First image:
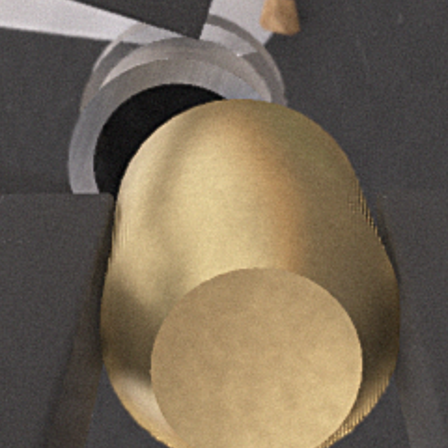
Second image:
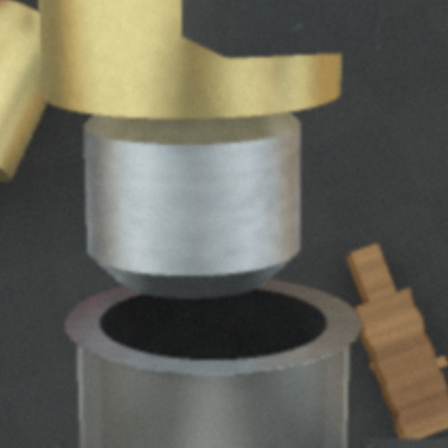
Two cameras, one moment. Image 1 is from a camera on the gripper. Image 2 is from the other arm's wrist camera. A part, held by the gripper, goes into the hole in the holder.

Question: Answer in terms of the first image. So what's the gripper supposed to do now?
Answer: Swing the part's tail end 2° left, pivoting on its leading end. Shift the part 6 mm left. Then push it straight in.

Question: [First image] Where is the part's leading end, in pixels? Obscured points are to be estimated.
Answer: (234, 173)

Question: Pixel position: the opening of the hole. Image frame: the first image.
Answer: (177, 164)

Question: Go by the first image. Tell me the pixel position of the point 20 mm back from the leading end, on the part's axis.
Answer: (242, 241)

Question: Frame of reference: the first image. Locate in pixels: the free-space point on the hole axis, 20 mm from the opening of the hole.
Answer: (167, 231)

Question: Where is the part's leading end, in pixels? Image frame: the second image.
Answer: (194, 277)

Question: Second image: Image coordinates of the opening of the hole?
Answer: (213, 321)

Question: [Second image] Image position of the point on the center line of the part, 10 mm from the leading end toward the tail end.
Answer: (192, 146)

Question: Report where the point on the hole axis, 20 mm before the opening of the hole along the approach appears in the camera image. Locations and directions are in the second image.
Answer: (213, 45)

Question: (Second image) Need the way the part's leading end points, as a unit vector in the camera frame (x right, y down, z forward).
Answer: [0.01, 0.96, 0.27]

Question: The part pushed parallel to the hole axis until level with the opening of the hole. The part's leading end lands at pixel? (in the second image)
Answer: (194, 297)

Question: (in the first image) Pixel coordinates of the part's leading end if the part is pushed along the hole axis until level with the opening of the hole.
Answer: (234, 168)
